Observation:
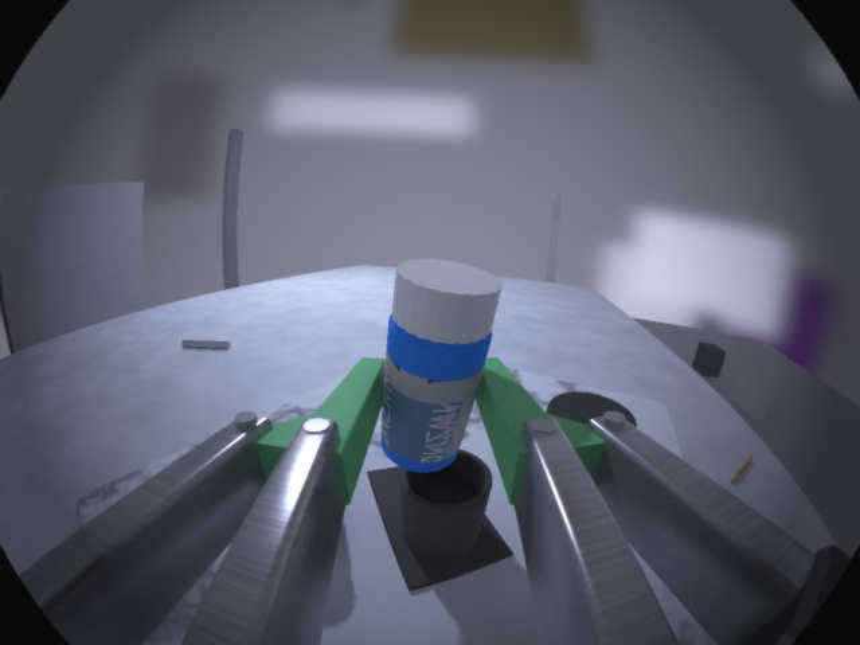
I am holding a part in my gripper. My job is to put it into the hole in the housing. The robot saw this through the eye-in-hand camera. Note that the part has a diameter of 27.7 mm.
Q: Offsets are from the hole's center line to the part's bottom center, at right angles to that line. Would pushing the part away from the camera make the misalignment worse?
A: Yes
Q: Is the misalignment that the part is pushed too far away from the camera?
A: Yes
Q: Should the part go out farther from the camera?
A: No
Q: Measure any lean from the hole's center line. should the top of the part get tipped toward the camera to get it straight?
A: no
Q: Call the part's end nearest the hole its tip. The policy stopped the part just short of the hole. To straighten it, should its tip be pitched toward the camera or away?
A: Its tip should be pitched toward the camera.
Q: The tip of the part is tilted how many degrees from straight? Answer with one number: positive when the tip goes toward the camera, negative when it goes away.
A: -11°
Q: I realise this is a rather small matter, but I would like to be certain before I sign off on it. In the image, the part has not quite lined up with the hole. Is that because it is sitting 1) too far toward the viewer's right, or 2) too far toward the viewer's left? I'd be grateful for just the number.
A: 2
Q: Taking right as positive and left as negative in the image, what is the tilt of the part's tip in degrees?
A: -6°
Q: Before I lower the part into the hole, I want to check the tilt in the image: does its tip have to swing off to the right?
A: Yes
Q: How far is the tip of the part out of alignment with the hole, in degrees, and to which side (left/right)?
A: 6 degrees, left
